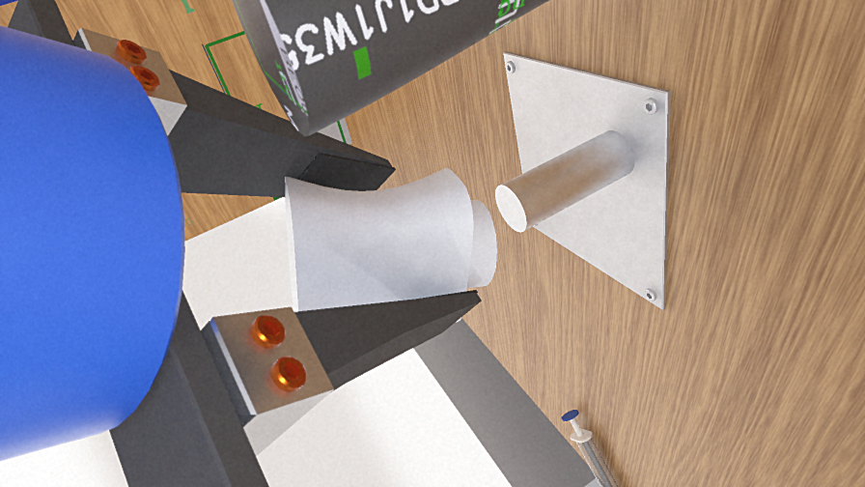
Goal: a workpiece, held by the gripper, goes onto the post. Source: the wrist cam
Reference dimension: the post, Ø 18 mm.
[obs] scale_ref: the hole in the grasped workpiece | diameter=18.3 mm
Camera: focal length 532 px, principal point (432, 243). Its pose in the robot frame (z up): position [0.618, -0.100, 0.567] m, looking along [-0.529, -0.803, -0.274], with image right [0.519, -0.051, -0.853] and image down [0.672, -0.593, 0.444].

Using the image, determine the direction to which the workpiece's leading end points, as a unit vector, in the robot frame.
[0.28, -0.24, -0.93]
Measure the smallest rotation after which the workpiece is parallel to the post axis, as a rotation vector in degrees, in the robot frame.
[14, 16, 0]
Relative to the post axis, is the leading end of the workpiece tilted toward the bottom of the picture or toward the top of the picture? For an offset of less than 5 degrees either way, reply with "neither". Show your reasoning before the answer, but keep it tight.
Leading end at (479, 243)
50 mm back along its center line: (327, 257)
If it were straight, that would be at (344, 315)
The difference has a component of 59.0 px toward the top of the picture
At about 3.28 px/mm, that's 59.0 / 3.28 = 18.0 mm
Its back end leans asin(18.0 / 50) = 21° that way, so its leading end points toward the bottom of the picture
Answer: Down
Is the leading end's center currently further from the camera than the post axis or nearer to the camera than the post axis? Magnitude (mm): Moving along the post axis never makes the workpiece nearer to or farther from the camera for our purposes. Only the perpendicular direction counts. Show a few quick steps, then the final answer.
Leading end at (479, 243), post at (510, 208)
Gap along the axis ≈ 17.0 mm
Pushed straight on, it lands at (520, 220)
Its miss has a component of 3.6 px nearer to the camera
Scale that way ≈ 1.25 px/mm
Offset = 3.6 / 1.25 = 2.9 mm
Answer: 2.9 mm nearer
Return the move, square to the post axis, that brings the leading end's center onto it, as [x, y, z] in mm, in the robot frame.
[-6.0, 0.4, 0.0]
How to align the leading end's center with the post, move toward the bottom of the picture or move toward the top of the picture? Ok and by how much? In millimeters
5.3 mm up
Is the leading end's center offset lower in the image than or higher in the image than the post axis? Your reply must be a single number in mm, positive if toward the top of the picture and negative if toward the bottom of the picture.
-5.3
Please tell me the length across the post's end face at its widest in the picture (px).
52
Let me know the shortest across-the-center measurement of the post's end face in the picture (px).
22
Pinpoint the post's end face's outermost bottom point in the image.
(522, 231)
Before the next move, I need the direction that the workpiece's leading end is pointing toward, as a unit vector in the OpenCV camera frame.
[0.95, -0.09, 0.30]
